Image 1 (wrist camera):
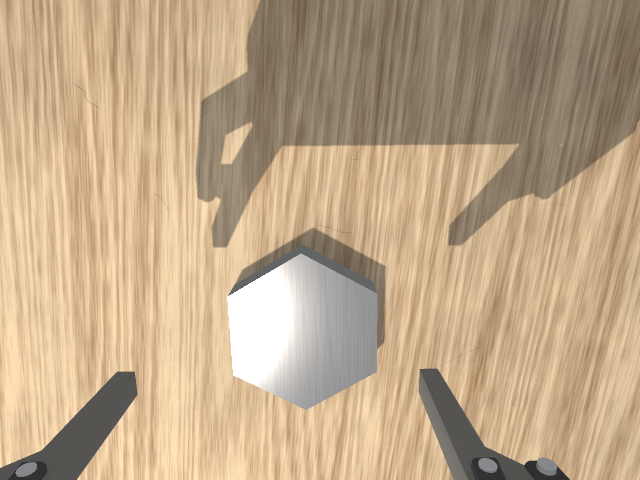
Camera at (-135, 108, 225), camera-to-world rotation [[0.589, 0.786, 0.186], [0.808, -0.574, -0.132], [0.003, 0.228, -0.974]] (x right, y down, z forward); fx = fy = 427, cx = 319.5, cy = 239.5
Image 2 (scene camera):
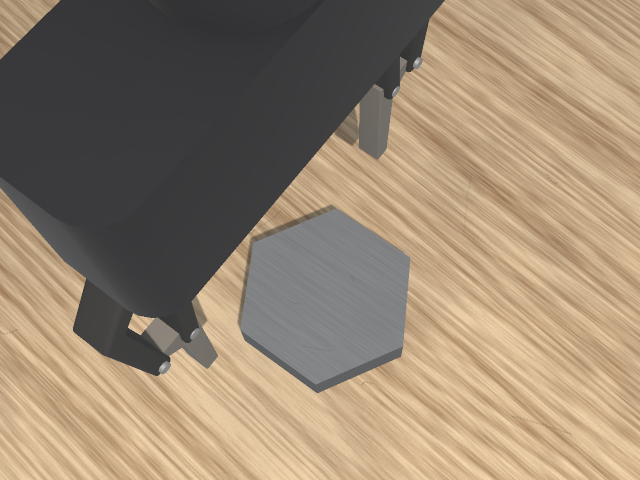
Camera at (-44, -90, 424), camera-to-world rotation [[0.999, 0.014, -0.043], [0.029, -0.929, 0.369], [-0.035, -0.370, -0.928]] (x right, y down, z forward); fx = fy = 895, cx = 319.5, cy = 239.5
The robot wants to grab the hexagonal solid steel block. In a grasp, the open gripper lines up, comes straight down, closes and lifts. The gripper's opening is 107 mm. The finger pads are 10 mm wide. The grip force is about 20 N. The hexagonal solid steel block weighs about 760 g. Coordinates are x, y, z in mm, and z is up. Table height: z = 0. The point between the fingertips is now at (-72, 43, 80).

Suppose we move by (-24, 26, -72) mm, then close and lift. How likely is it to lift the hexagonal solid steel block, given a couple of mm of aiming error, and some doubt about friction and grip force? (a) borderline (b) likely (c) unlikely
c
